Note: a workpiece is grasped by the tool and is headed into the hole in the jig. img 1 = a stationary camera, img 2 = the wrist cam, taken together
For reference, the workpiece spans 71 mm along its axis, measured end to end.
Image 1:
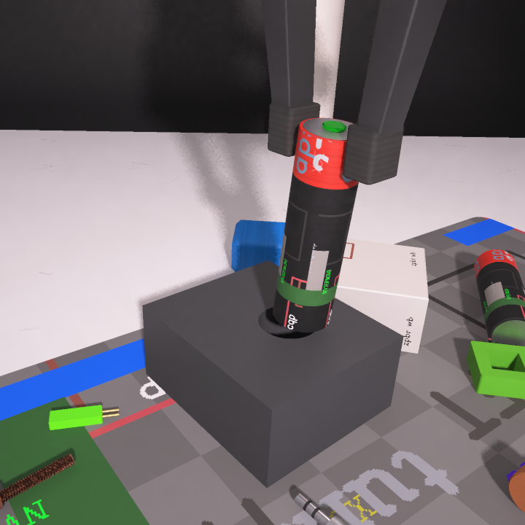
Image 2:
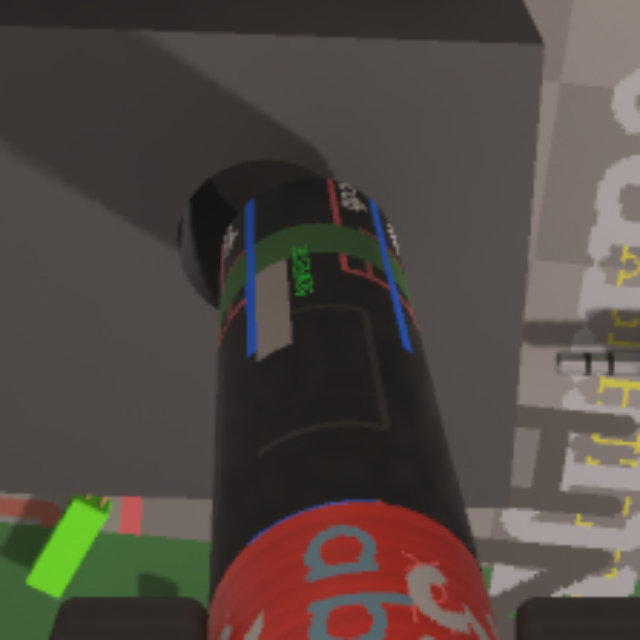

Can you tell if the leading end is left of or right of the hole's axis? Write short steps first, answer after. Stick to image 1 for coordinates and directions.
Leading end at [301, 314], hole at [288, 321]
Gap along the axis ≈ 5.2 mm
Pushed straight in, it lands at [300, 327]
Its miss has a component of 12.5 px right
Scale that way ≈ 2.72 px/mm
Offset = 12.5 / 2.72 = 4.6 mm
So: right
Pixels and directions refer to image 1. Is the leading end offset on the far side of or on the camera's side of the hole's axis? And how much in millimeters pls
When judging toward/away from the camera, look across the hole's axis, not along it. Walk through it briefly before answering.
Image 1: leading end at [301, 314], hole at [288, 321]
Image 2: leading end at [309, 258], hole at [267, 243]
Let g be the gap along the axis, d the offset away from image 1's camera, and s the offset to the right in image 1
s ≈ 4.6 mm
In image 1 it looks 2.7 mm out along the axis: 0.84 g + 0.54 d - 0.01 s = 2.7
In image 2 it looks 0.9 mm out along the axis: 0.47 g - 0.55 d - 0.69 s = 0.9
Solving: g = 5.2 mm, d = -3.0 mm
So: camera's side, 3.0 mm
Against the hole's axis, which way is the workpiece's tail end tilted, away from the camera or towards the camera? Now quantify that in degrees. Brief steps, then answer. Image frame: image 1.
If it were straight, the workpiece would be seen about 58° from end-on
It's seen about 54° from end-on
Its tail end leans 58 - 54 = 4° towards the camera, so its leading end points away from the camera
So: towards, 4 degrees
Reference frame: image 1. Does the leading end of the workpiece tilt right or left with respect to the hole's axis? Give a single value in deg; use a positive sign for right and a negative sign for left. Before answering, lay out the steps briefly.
Leading end at [301, 314]
50 mm back along its center line: [323, 189]
If it were straight, that would be at [313, 184]
The difference has a component of 10.6 px right
At about 3.13 px/mm, that's 10.6 / 3.13 = 3.4 mm
Its tail end leans asin(3.4 / 50) = 4° that way, so its leading end points left
So: -4
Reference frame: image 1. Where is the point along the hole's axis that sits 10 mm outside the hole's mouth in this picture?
[290, 298]
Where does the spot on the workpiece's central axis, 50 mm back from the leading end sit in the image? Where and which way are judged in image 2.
[344, 573]
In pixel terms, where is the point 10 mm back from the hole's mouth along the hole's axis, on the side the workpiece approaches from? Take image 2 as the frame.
[260, 284]
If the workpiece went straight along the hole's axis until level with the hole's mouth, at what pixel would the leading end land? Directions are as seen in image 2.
[311, 237]
